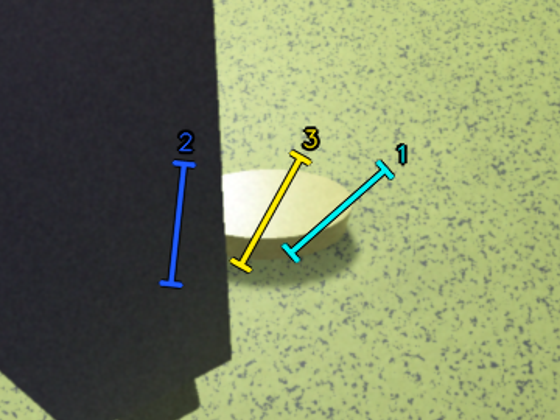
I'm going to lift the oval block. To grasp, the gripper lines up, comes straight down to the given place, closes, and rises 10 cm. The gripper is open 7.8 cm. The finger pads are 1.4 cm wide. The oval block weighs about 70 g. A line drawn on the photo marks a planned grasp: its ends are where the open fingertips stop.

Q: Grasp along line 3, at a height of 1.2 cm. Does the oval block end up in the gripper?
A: Yes
